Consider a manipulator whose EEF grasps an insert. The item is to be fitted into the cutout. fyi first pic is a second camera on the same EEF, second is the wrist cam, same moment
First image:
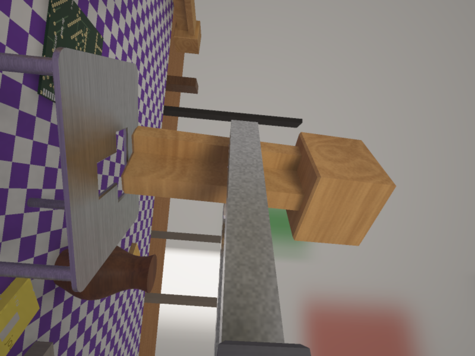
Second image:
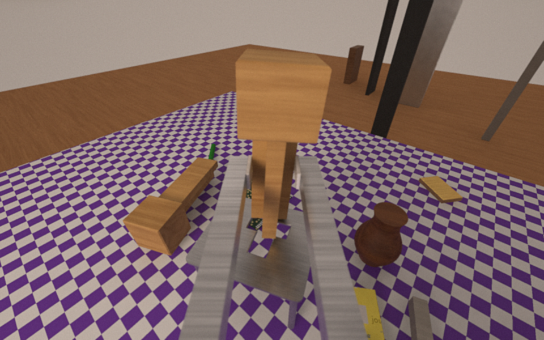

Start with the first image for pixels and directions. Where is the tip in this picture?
(129, 165)
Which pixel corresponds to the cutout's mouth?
(115, 169)
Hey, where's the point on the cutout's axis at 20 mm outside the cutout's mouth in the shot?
(161, 173)
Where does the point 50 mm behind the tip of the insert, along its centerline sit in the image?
(236, 177)
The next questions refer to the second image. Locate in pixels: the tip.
(268, 224)
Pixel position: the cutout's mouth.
(264, 236)
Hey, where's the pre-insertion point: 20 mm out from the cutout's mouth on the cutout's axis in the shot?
(263, 218)
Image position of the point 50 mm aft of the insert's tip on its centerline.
(273, 170)
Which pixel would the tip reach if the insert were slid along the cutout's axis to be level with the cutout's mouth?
(268, 227)
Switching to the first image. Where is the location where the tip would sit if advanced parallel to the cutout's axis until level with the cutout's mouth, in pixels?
(122, 165)
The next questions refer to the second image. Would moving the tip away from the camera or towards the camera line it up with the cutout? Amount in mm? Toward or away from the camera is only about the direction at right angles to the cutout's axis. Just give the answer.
Towards, 8.0 mm
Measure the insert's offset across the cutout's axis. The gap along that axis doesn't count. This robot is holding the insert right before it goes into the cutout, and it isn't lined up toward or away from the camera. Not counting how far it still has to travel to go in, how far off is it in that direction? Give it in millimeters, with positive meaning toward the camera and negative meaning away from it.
-8.0 mm
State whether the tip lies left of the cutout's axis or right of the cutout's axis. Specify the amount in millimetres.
Right, 3.6 mm
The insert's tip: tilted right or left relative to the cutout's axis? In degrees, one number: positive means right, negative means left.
-4
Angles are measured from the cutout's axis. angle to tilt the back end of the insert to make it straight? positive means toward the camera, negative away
+3°
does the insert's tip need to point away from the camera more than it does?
yes
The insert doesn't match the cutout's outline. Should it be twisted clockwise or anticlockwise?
clockwise
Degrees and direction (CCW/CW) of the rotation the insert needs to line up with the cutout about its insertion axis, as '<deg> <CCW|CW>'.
19 CW
